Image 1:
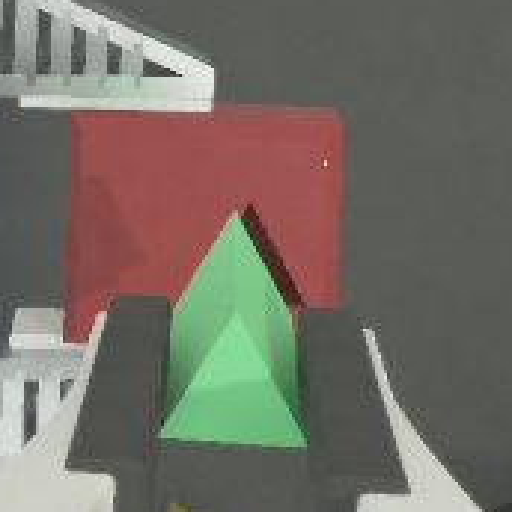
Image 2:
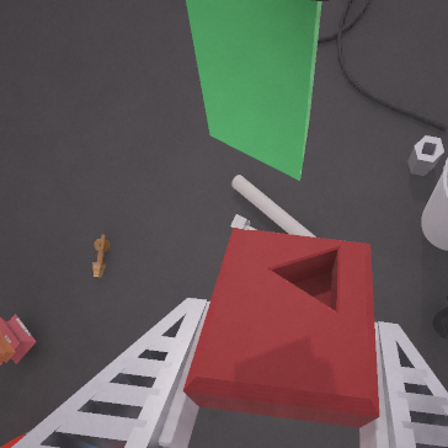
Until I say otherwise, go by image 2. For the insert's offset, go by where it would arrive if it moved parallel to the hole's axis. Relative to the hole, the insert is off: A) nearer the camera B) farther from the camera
A
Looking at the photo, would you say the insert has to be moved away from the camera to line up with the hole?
Yes
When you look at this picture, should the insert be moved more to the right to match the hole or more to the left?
right
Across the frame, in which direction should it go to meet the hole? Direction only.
right
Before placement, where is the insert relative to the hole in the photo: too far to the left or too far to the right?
It's too far to the left.
